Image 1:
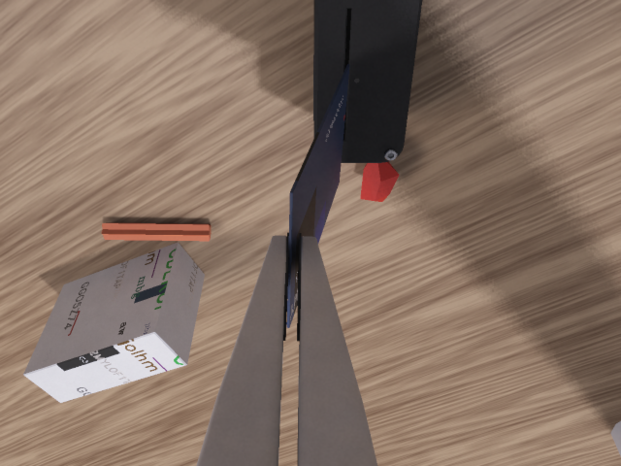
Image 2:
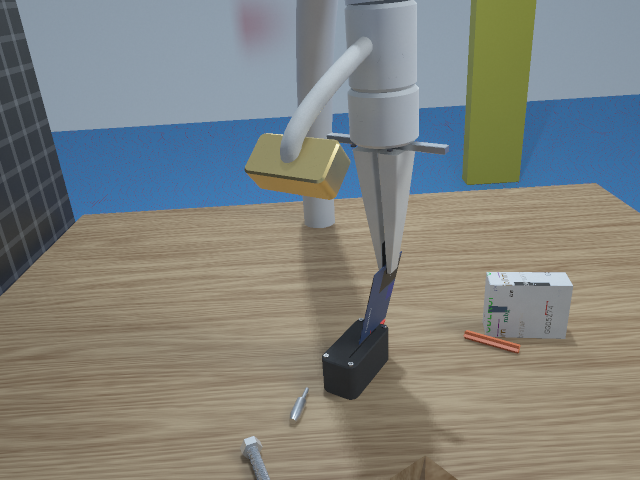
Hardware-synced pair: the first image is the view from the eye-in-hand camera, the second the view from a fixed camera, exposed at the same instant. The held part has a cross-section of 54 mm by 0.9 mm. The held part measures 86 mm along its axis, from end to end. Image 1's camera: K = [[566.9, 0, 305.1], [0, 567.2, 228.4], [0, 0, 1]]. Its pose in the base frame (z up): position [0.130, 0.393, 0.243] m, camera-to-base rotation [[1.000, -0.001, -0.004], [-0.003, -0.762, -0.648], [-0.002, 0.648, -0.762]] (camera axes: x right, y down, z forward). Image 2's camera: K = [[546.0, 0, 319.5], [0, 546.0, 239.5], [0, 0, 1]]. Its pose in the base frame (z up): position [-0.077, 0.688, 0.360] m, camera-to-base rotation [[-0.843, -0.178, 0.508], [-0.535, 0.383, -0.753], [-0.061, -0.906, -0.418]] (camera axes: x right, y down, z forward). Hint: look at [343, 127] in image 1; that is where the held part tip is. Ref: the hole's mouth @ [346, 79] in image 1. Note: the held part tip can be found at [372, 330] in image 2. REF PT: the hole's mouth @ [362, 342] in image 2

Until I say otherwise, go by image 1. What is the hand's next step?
Swing the held part's rear end 13° right and 3° away from the camera, pivoting on its leading end. Roll it 2° counterclockwise, as seen from its rear end. Move the held part 3 mm right and 20 mm towards the camera. Then push it straight in.
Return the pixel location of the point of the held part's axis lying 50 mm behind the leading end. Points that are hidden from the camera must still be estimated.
[316, 197]
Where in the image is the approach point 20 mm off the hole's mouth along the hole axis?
[349, 104]
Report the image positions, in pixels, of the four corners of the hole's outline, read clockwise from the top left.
[347, 11], [351, 11], [345, 138], [341, 138]
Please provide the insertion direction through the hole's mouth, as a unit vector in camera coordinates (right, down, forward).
[0.00, -0.65, 0.76]
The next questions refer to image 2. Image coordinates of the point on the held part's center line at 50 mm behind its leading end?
[381, 292]
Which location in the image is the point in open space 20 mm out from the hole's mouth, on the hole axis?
[362, 325]
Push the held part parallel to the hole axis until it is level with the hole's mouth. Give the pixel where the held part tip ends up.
[372, 332]
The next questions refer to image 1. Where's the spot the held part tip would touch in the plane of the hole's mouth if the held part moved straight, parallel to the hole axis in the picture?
[343, 124]
